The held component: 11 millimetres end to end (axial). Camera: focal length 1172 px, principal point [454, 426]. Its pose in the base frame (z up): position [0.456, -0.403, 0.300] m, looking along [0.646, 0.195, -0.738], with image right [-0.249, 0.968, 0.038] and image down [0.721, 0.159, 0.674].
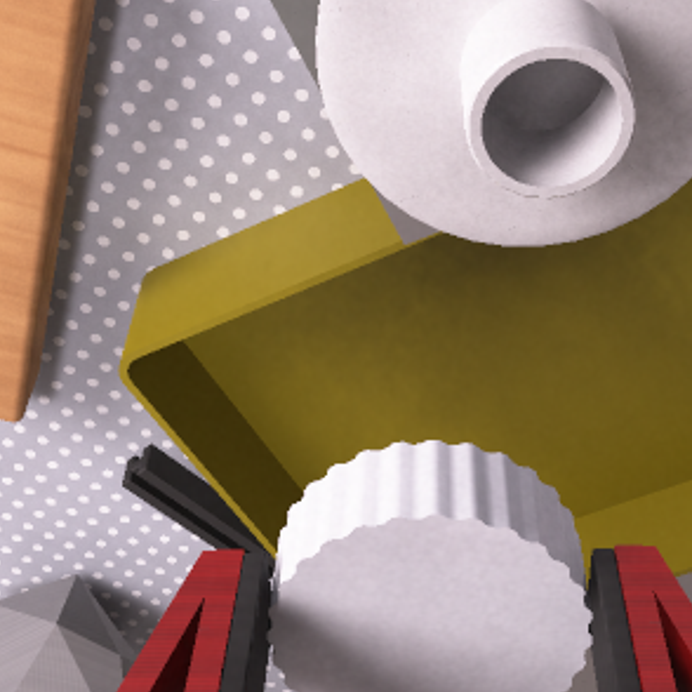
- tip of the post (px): [551, 125]
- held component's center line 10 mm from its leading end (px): [430, 629]
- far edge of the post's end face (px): [556, 196]
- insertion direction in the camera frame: [-0.04, -0.67, 0.74]
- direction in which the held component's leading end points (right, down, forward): [-0.02, -0.59, 0.81]
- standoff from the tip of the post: 77 mm
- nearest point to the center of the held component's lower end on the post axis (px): [626, 493]
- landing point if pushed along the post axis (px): [418, 183]
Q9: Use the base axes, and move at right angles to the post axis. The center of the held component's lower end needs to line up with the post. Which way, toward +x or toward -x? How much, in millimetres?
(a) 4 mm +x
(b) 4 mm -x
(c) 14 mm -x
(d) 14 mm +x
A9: c
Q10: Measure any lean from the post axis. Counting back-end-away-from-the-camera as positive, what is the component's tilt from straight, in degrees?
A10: -6.5 degrees
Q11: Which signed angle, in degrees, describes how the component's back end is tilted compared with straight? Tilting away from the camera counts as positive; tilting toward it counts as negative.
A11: -6.5°
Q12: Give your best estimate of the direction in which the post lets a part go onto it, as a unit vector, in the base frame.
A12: [0.00, 0.00, -1.00]
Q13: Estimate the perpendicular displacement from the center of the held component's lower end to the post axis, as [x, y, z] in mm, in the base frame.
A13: [-14.2, 17.2, 0.0]
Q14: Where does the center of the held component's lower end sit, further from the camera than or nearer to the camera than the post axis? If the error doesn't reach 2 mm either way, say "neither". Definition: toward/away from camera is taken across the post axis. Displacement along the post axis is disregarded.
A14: further
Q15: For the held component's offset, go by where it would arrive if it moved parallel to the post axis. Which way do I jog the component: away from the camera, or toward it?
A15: toward
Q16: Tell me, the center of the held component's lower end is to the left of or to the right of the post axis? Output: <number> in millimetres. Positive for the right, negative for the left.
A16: -21
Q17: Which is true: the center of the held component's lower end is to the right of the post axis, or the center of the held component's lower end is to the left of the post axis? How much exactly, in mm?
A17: 21 mm left
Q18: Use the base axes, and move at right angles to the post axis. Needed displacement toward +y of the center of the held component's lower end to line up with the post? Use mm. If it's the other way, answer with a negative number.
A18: 17
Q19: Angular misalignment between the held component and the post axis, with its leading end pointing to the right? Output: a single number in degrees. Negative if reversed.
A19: 0.1
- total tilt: 6.5°
